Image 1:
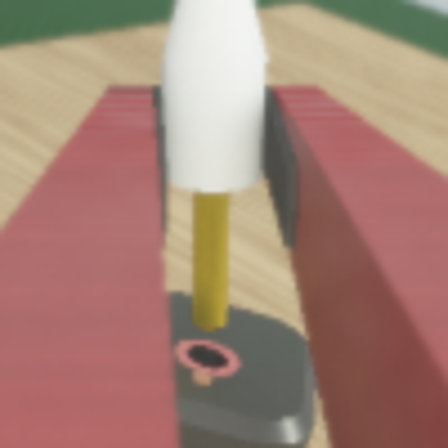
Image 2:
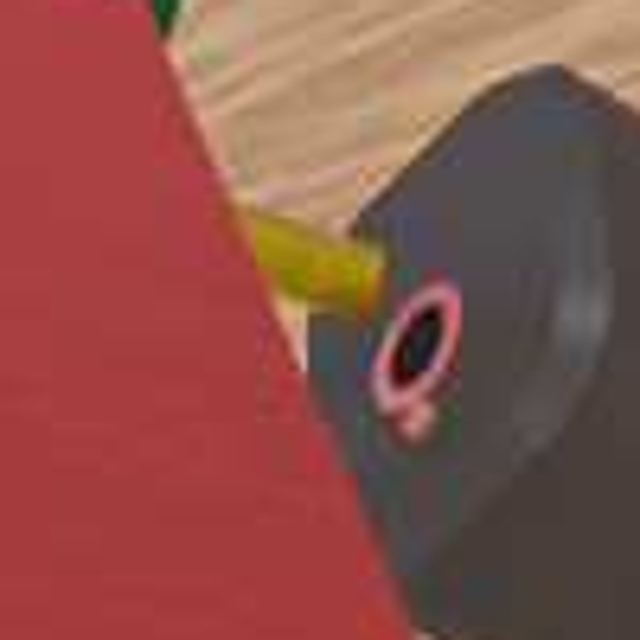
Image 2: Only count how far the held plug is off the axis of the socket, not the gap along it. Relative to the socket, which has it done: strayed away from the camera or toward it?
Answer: away
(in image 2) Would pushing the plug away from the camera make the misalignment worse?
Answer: Yes
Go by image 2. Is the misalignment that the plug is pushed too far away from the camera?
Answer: Yes
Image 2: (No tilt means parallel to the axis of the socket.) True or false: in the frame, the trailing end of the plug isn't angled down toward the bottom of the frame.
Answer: False
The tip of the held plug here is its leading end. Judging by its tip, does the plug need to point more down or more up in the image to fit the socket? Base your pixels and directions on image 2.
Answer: down
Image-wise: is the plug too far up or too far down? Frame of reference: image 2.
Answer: Too far up
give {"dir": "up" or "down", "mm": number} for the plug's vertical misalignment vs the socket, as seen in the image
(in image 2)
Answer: {"dir": "up", "mm": 1.6}
